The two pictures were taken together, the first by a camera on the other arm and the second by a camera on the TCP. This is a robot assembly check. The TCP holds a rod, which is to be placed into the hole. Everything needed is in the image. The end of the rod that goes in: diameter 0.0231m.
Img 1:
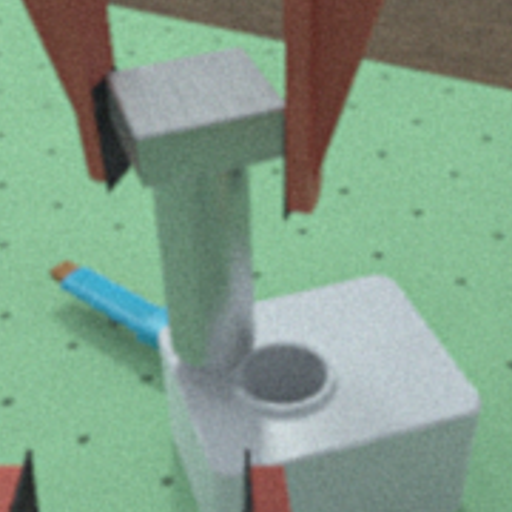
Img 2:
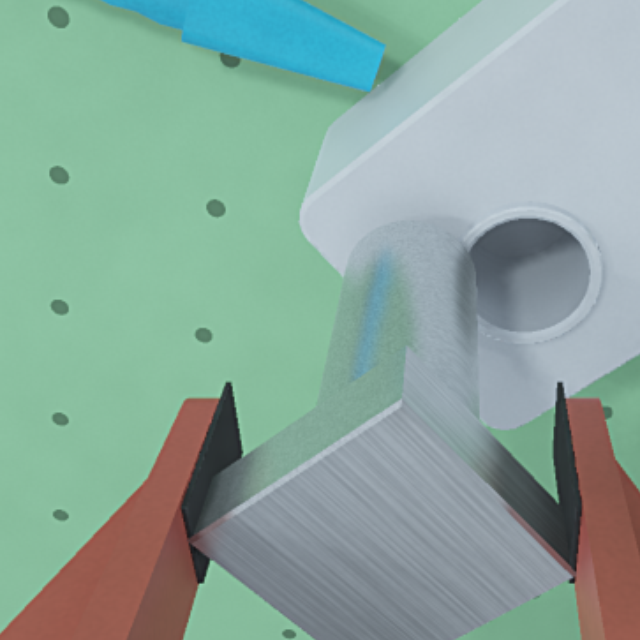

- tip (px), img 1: [213, 344]
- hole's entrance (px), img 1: [283, 372]
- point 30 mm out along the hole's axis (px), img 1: [282, 277]
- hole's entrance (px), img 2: [526, 279]
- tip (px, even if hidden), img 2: [411, 275]
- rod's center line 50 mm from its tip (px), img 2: [395, 450]
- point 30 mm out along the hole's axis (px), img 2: [537, 371]
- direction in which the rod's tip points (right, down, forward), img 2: [0.00, -0.57, 0.82]
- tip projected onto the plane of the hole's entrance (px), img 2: [411, 269]
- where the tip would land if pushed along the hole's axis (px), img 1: [214, 351]

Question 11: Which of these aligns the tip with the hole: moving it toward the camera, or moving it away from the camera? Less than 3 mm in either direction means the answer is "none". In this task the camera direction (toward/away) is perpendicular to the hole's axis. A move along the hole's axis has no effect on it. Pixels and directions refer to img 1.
toward

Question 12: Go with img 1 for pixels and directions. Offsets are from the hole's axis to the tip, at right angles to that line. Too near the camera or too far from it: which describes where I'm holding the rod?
Too far from it.

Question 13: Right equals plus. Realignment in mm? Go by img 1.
18.4 mm
